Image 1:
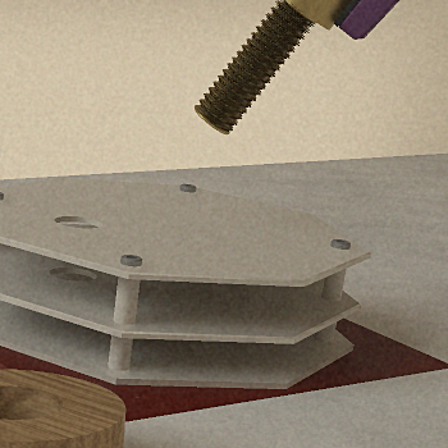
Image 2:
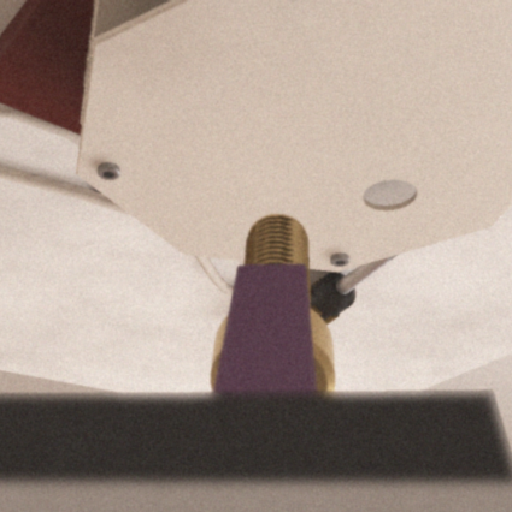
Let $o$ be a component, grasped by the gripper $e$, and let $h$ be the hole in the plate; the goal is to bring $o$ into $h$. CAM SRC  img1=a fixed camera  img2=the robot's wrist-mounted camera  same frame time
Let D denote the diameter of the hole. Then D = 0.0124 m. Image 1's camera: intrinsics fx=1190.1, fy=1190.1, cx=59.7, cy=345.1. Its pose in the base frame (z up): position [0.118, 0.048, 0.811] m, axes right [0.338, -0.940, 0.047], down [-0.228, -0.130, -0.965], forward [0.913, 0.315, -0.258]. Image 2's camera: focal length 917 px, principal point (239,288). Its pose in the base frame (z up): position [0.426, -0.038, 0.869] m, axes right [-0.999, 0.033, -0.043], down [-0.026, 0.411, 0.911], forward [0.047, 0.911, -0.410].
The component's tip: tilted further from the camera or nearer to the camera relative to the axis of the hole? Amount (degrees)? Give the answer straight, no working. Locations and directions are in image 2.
further, 31°

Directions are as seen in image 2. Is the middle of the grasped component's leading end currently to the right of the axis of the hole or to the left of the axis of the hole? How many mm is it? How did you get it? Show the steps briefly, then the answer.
Tip at (277,240), hole at (389,195)
Gap along the axis ≈ 26.1 mm
Pushed straight in, it lands at (273,130)
Its miss has a component of 110.8 px to the left
Scale that way ≈ 4.69 px/mm
Offset = 110.8 / 4.69 = 23.6 mm
=> left, 23.6 mm

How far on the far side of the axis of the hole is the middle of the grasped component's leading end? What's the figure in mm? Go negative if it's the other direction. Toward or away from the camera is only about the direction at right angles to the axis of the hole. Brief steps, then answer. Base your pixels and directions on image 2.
Image 2: tip at (277,240), hole at (389,195)
Image 1: tip at (211,121), hole at (78,222)
Let g be the gap along the axis, d the offset away from image 2's camera, and s the offset to the right in image 2
s ≈ -23.6 mm
In image 2 it looks 5.8 mm out along the axis: 0.83 g + 0.55 d + 0.04 s = 5.8
In image 1 it looks 31.6 mm across the axis (right is positive): -0.98 d - 0.21 s = 31.6
Solving: g = 26.1 mm, d = -27.2 mm
=> -27.2
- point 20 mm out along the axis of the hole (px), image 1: (86,143)
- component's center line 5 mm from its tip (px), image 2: (277,252)
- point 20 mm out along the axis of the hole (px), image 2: (398,272)
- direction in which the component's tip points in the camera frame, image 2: [0.05, -0.52, 0.85]
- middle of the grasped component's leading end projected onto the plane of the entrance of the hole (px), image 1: (197,219)

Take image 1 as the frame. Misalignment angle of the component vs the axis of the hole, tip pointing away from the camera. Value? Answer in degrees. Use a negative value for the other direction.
+6

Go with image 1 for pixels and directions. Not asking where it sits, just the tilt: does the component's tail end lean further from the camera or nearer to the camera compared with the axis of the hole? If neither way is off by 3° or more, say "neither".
nearer

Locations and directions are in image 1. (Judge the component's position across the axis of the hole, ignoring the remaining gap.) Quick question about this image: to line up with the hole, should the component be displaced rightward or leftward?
It should be displaced leftward.

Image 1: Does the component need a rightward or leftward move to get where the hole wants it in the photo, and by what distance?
Leftward, 30.7 mm
